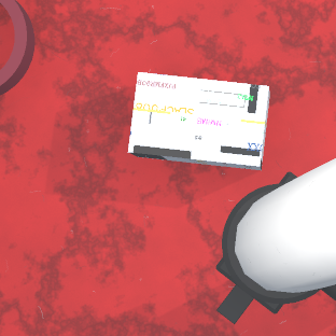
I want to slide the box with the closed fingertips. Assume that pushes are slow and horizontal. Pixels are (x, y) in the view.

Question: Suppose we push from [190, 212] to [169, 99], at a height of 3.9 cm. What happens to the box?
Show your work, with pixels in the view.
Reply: In the view, it goes mostly up.
The center of mass is at [201, 122].
The push's line passes left of the center of mass.
Pushing up, left of the center of mass, turns it clockwise.
Answer: It slides, and turns clockwise by about 40° (seen from above).
